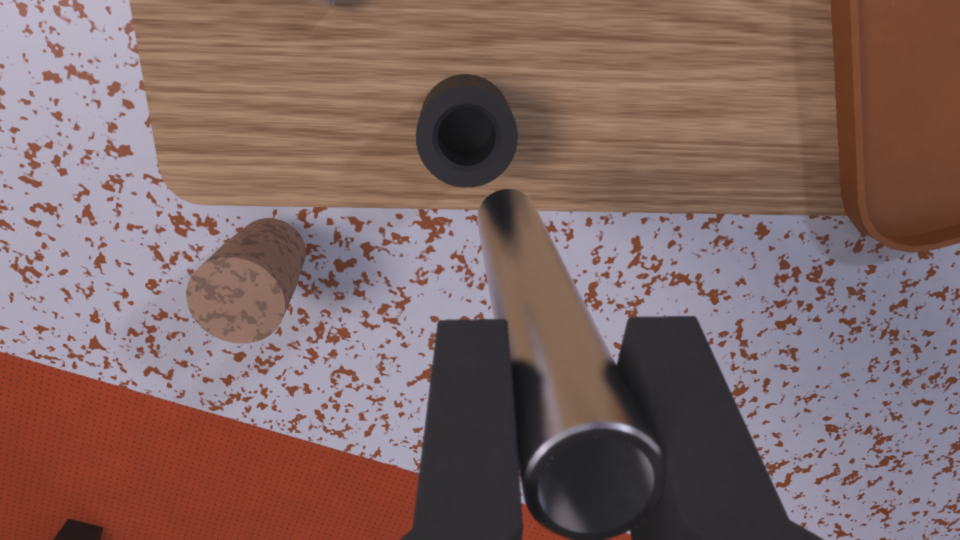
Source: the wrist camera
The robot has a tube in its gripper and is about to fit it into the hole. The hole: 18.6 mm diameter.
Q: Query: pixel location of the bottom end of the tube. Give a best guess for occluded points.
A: (507, 218)
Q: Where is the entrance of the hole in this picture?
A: (466, 138)
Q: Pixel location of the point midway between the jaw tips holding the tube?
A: (560, 370)
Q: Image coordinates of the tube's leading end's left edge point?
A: (477, 218)
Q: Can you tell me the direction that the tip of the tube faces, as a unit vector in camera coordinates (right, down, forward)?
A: [-0.05, -0.35, 0.94]
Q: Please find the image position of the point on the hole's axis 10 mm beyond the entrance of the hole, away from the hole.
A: (467, 145)
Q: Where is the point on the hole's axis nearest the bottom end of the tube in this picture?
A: (468, 163)
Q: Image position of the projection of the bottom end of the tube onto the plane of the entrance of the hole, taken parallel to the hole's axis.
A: (499, 186)
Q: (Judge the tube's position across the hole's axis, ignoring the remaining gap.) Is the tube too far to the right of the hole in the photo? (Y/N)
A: Y
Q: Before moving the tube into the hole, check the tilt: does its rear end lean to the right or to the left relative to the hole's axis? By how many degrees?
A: Right, 1°
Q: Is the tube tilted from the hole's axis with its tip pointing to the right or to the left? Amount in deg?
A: Left, 1°
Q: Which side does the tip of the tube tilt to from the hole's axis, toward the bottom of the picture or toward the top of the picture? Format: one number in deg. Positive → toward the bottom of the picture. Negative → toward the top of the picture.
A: 3
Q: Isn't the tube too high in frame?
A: No
